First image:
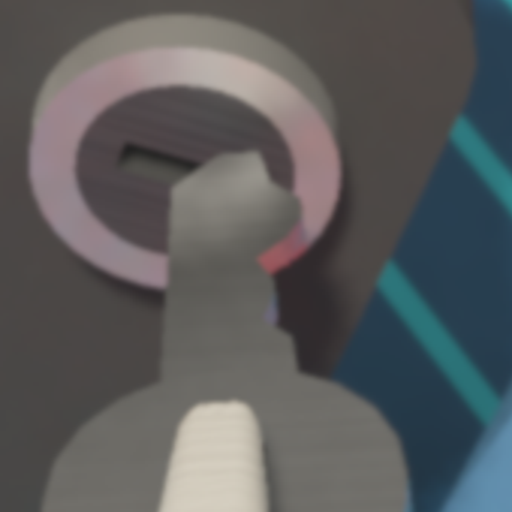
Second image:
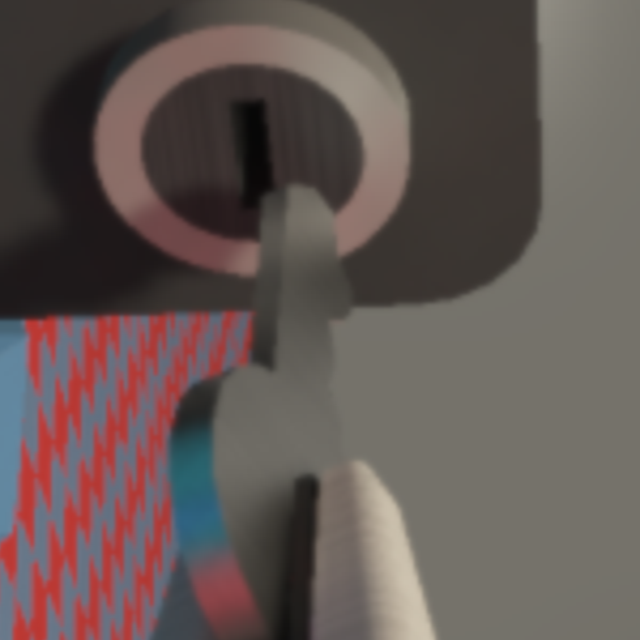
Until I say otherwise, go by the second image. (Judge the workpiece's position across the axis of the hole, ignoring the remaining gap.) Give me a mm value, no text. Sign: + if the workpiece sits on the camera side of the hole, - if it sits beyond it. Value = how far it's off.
-2.2

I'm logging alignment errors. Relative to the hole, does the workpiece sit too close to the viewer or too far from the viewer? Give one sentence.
It sits too far from the viewer.

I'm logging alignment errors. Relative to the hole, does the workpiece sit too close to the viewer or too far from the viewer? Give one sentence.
It sits too far from the viewer.

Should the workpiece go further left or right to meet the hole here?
left

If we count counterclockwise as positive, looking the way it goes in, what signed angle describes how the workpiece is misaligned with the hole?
26°
